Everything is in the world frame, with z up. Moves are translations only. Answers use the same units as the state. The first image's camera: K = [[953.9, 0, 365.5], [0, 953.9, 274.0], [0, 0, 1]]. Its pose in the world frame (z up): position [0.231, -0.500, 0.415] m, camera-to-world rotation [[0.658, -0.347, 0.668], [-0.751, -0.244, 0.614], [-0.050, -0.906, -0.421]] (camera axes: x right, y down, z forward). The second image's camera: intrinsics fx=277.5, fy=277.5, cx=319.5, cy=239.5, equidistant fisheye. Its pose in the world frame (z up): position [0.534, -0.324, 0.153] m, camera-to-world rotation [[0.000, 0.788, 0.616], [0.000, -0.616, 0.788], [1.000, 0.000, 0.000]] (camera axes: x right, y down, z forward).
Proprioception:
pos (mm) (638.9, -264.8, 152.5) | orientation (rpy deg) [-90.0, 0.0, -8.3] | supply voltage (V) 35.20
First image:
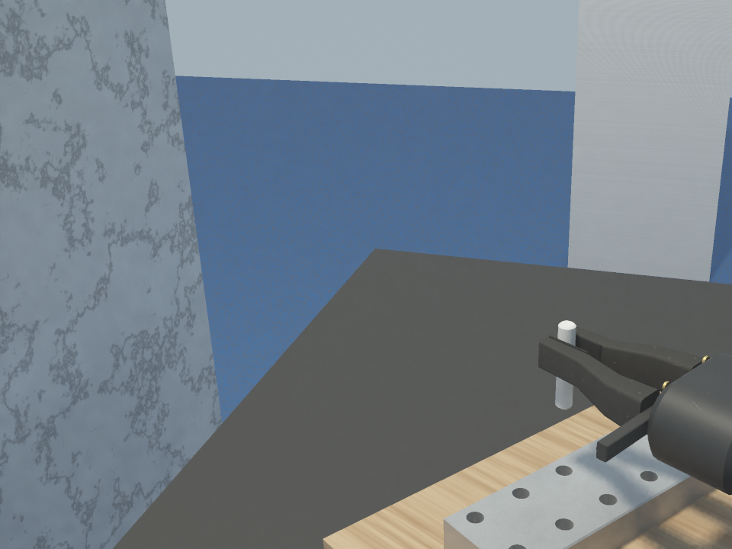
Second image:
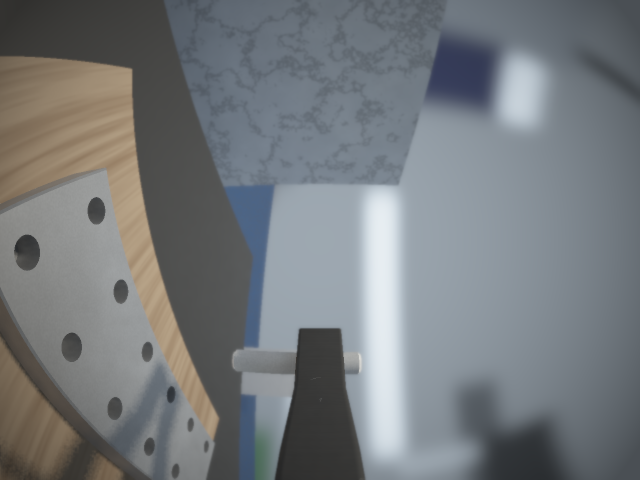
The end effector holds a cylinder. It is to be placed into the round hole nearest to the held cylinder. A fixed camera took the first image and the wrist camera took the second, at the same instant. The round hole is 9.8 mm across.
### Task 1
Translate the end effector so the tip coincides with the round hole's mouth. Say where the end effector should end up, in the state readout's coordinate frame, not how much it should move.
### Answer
(638.5, -267.0, 109.2)
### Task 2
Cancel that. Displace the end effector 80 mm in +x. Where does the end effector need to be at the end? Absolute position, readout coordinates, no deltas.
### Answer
(718.9, -264.8, 152.5)
